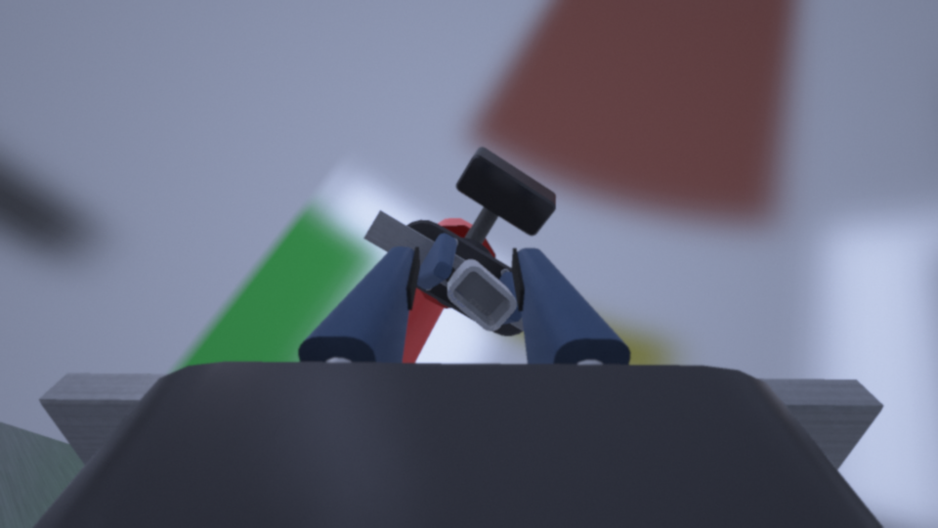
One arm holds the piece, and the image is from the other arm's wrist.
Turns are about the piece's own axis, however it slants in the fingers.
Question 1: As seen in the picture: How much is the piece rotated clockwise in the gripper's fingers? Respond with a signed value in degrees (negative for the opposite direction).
10.3

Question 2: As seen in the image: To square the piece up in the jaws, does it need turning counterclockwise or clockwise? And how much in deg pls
10.3° counterclockwise

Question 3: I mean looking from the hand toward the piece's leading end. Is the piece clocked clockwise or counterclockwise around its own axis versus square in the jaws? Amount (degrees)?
10.3° counterclockwise

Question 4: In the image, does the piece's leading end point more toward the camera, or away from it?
Toward

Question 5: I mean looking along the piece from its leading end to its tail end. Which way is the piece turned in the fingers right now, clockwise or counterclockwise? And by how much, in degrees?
10.3° clockwise
